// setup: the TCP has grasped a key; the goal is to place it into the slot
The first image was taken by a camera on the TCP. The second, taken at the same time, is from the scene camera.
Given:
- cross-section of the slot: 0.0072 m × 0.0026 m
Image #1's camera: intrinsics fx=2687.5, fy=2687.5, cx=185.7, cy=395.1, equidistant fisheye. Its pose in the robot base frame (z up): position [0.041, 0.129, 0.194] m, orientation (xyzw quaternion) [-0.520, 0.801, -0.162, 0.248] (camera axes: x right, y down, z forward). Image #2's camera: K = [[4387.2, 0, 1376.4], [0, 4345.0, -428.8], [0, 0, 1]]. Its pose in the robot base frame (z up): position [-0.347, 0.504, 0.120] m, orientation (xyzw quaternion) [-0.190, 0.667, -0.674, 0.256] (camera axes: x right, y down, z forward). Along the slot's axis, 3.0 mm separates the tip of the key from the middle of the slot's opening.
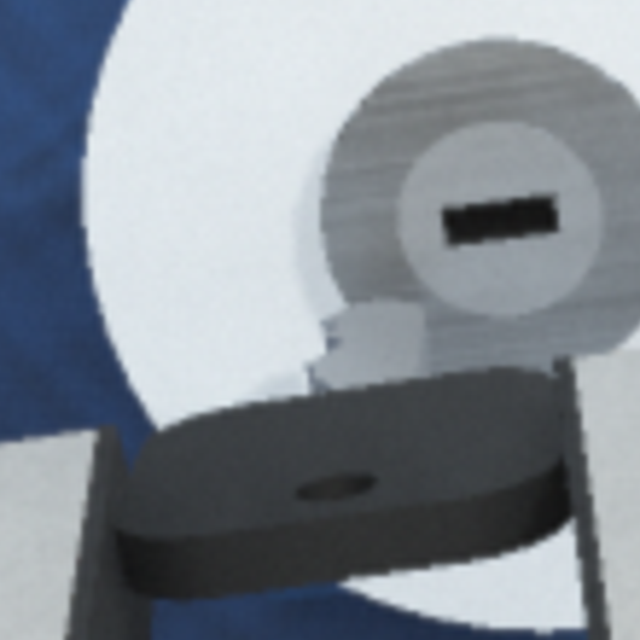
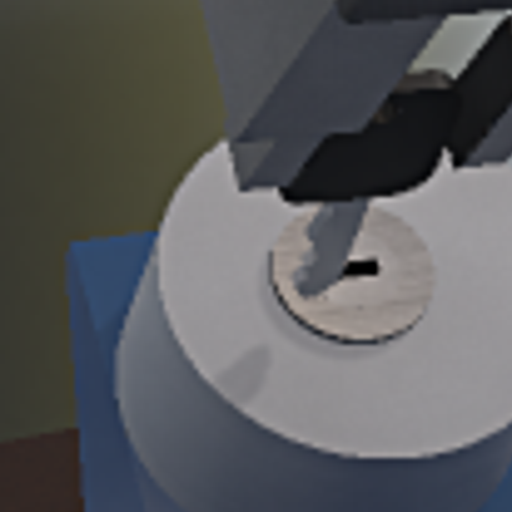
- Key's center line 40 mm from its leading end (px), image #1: x=340, y=526
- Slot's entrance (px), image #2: x=354, y=269
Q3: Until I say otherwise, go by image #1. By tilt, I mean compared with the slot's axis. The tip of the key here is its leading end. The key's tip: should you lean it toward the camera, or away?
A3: toward
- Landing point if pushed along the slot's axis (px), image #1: x=375, y=301
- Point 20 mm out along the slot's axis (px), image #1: x=491, y=336
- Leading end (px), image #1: x=372, y=318
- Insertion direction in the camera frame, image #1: [0.13, -0.38, 0.92]
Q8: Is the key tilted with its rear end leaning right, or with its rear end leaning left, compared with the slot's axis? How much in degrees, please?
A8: Right, 1°
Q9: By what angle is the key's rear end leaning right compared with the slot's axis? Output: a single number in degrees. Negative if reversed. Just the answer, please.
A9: +1
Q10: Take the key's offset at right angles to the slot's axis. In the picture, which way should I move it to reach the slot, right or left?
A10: right
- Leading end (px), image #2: x=307, y=292
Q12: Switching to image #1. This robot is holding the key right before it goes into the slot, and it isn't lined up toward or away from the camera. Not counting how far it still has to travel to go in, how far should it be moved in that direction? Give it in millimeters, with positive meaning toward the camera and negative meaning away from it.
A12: +6.5 mm
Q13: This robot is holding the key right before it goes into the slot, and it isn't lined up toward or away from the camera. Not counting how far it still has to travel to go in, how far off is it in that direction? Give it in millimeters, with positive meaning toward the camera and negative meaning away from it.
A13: -6.5 mm
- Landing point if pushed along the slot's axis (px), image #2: x=302, y=304
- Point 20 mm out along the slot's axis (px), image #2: x=389, y=189
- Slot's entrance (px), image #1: x=500, y=220
